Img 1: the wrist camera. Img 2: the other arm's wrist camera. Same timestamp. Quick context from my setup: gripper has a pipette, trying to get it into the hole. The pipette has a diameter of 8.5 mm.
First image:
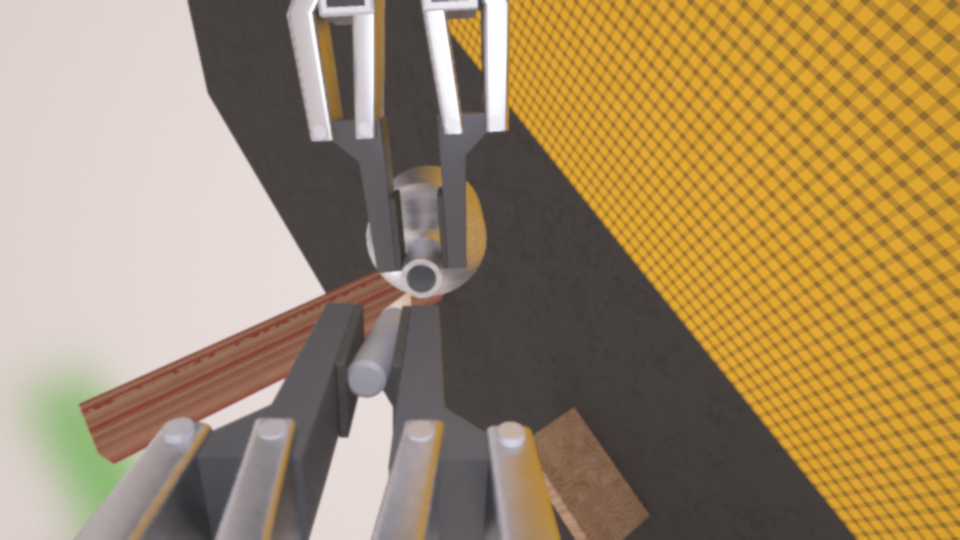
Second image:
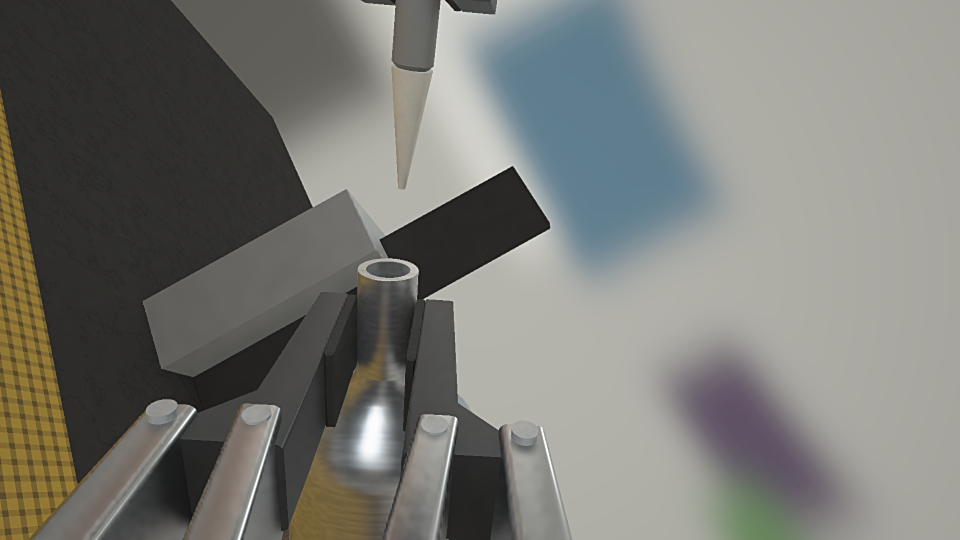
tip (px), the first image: (408, 294)
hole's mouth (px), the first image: (421, 278)
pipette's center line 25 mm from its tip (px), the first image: (395, 319)
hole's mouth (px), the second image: (388, 269)
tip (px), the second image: (401, 188)
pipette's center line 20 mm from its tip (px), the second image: (409, 98)
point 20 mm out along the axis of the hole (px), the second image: (390, 189)
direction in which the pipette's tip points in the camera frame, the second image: [-0.15, 0.87, 0.47]
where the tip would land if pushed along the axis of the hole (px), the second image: (398, 274)
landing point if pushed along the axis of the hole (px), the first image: (412, 271)
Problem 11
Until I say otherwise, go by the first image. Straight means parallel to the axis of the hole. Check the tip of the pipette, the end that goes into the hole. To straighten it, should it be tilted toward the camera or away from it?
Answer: Toward the camera
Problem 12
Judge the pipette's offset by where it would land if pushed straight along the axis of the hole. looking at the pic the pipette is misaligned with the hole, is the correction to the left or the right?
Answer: to the right
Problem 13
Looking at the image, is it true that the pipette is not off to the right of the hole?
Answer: Yes
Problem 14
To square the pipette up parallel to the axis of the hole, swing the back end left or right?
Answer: right
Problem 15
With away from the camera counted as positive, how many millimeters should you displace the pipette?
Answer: 2.0 mm
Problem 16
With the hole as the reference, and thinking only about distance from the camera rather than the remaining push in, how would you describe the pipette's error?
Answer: Closer to the camera than the target
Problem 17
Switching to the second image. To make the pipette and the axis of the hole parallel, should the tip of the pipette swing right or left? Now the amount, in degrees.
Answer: right, 3°
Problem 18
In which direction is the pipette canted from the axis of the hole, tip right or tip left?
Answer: left
